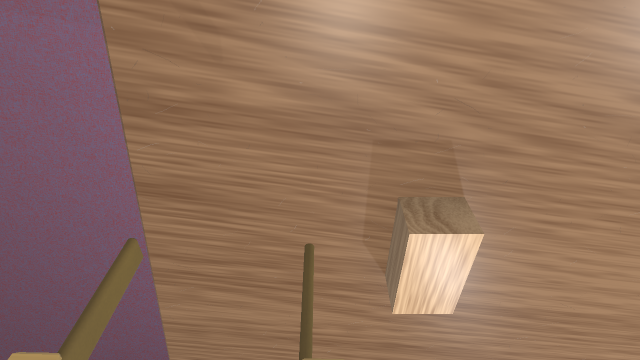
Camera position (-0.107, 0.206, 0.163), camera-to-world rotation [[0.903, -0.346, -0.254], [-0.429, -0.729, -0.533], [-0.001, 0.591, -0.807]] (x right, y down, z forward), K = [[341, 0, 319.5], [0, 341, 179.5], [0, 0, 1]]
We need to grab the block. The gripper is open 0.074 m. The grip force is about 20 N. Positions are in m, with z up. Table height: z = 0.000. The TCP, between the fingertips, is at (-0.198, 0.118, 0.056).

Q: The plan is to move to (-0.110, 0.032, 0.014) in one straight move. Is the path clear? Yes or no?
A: No

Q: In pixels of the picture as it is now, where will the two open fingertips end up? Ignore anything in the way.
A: (377, 242) and (494, 245)
